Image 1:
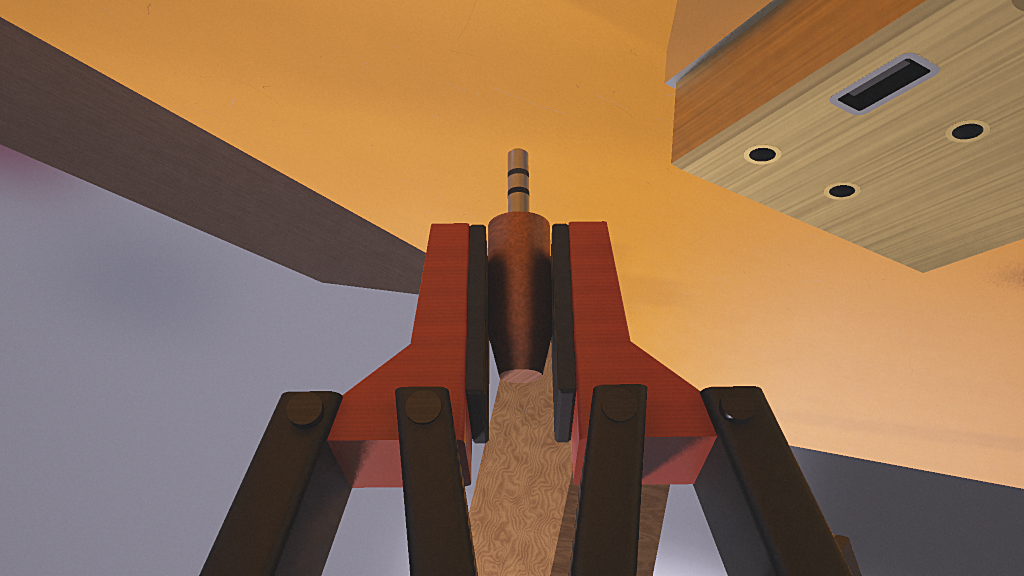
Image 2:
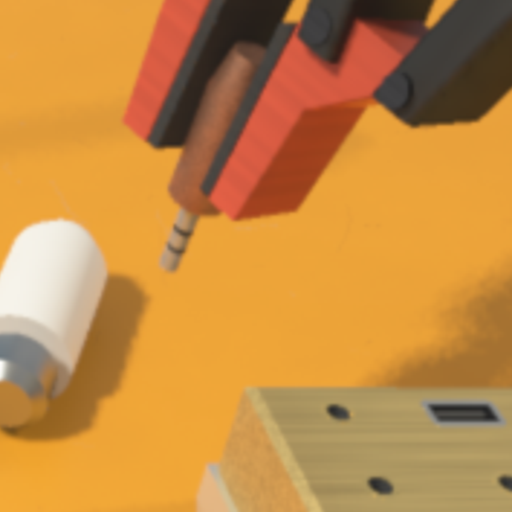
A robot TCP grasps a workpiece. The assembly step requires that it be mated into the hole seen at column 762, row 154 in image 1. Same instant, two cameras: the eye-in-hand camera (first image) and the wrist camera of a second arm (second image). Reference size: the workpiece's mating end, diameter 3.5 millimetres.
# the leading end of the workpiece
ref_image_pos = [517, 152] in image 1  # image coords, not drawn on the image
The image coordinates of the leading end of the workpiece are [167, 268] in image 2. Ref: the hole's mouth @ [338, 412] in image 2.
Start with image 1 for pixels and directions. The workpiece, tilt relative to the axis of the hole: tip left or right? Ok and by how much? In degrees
7.7° left

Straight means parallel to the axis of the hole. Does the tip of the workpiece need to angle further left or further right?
Further right

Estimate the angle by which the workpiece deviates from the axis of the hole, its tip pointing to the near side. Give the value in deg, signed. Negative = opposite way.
-1.0
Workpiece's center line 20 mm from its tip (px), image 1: [519, 260]
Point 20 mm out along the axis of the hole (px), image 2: [379, 305]
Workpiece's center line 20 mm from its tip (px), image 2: [209, 165]
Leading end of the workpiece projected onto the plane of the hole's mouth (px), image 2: [162, 287]
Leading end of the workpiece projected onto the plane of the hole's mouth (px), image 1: [520, 132]

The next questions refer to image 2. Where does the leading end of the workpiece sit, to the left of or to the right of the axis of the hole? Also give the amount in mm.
34 mm left
